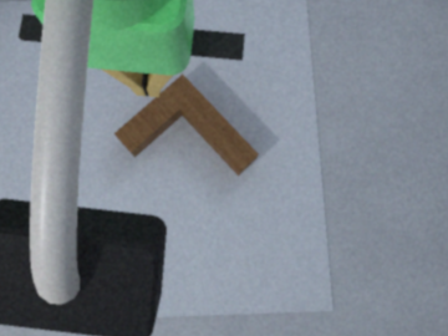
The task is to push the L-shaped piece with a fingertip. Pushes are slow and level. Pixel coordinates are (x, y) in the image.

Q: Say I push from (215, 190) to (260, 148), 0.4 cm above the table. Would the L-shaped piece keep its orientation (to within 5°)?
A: No.
